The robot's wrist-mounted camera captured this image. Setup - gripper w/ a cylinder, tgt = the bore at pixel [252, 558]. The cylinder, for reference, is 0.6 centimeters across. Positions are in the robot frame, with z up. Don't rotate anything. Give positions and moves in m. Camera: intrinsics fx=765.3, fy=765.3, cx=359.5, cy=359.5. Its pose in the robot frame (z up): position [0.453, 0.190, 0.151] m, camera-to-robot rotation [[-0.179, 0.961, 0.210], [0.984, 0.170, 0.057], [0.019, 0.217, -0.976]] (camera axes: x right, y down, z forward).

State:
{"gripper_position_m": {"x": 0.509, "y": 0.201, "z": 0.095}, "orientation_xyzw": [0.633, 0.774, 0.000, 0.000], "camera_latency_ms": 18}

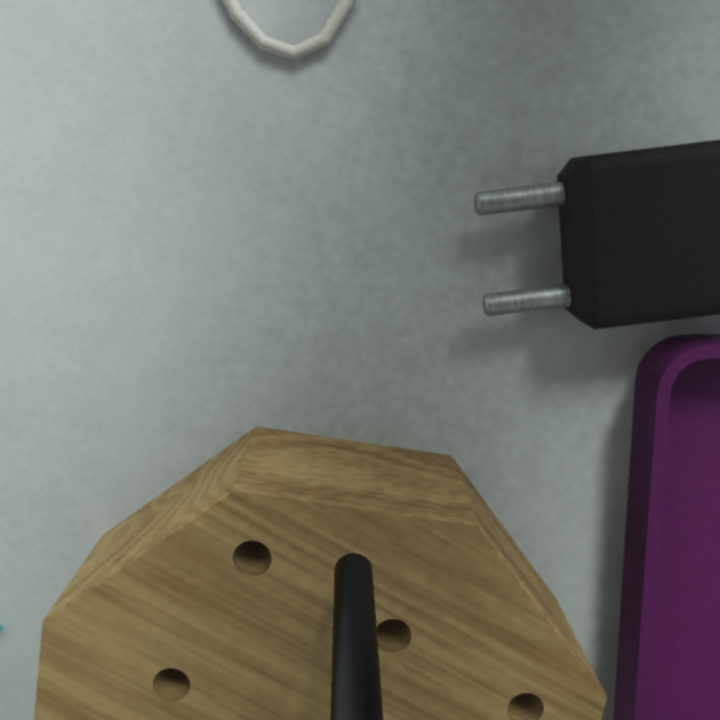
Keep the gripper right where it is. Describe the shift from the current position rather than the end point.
{"x": 0.000, "y": 0.000, "z": 0.000}
